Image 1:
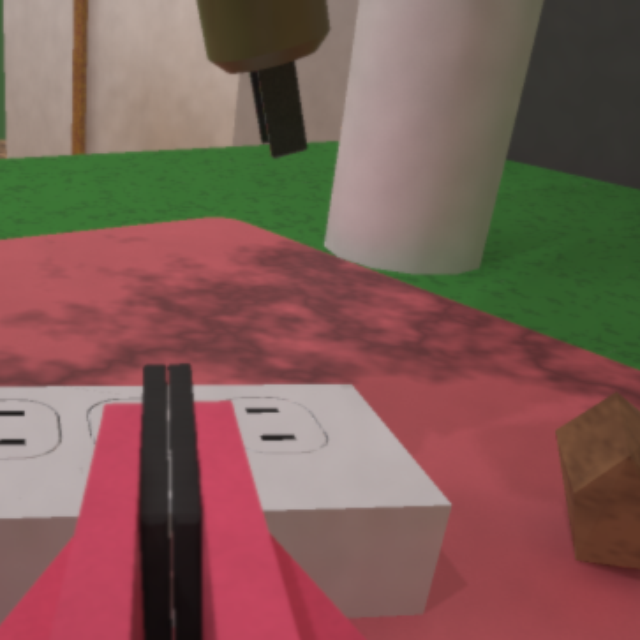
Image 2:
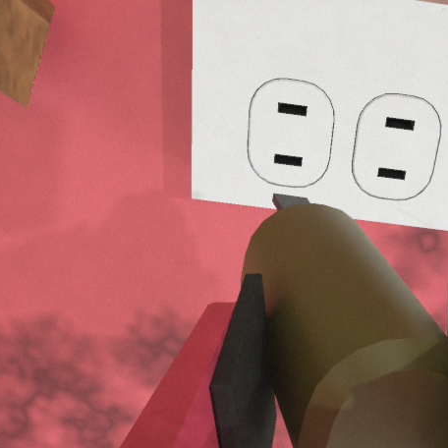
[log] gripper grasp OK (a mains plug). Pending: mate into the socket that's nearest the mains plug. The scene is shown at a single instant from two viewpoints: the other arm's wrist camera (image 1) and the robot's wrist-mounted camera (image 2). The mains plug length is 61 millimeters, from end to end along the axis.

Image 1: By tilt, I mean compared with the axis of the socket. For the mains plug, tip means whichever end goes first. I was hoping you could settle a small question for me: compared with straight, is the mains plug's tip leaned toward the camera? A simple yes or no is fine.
No

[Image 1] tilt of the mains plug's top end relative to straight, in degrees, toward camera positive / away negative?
+5.0°

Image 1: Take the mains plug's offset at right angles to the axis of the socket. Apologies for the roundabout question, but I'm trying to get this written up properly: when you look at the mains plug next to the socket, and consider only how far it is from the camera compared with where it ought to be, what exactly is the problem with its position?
It's too far from the camera

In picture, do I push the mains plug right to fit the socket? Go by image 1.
Yes

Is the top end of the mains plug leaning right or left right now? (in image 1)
Left

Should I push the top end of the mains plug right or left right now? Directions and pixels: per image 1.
Right
